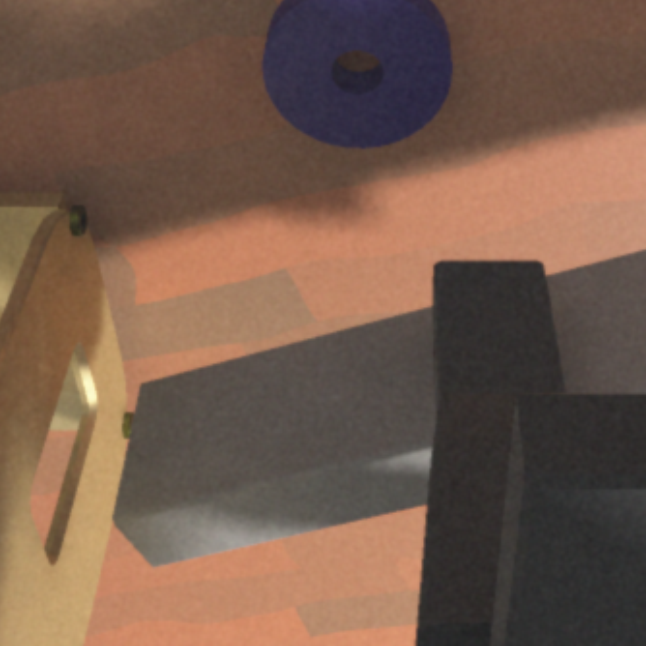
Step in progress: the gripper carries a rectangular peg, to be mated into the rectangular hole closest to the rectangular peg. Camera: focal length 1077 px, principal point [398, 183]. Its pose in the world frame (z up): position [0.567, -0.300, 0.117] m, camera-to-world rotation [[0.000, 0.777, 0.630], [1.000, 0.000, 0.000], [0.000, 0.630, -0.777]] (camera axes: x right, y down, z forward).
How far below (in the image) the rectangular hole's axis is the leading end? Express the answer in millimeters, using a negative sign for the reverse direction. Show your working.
Leading end at [148, 471], rectangular hole at [67, 449]
Gap along the axis ≈ 9.9 mm
Pushed straight in, it lands at [74, 471]
Its miss has a component of 22.4 px down in the image
Scale that way ≈ 7.81 px/mm
Offset = 22.4 / 7.81 = 2.9 mm
Answer: 2.9
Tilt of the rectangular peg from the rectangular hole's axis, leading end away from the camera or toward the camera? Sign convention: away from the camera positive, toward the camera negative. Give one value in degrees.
15
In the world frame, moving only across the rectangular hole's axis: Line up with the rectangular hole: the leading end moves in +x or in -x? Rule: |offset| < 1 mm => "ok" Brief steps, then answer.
Move down in the image ≈ -2.9 mm, along [0.60, 0.00, 0.80]
Move away from the camera ≈ -3.9 mm, along [0.80, 0.00, -0.60]
x: -2.9 × 0.6 + -3.9 × 0.8 = -4.9 mm
Answer: -x
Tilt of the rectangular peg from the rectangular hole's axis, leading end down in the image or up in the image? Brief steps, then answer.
Leading end at [148, 471]
50 mm back along its center line: [506, 382]
If it were straight, that would be at [521, 471]
The difference has a component of 86.0 px up in the image
At about 7.92 px/mm, that's 86.0 / 7.92 = 10.9 mm
Its rear end leans asin(10.9 / 50) = 13° that way, so its leading end points down in the image
Answer: Down
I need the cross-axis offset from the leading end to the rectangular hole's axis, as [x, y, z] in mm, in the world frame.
[-4.9, 0.0, 0.0]
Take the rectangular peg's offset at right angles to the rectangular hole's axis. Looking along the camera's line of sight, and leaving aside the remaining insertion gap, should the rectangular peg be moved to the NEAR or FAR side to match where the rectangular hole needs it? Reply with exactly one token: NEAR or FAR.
NEAR
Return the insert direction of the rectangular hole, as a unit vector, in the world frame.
[0.00, -1.00, 0.00]
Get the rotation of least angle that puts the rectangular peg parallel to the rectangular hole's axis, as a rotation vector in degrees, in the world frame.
[1, 0, -20]
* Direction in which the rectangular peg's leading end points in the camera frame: [-0.94, 0.27, 0.19]
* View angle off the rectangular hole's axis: 73 degrees
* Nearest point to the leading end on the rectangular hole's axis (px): [142, 449]
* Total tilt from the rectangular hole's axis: 20 degrees
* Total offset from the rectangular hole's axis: 4.9 mm
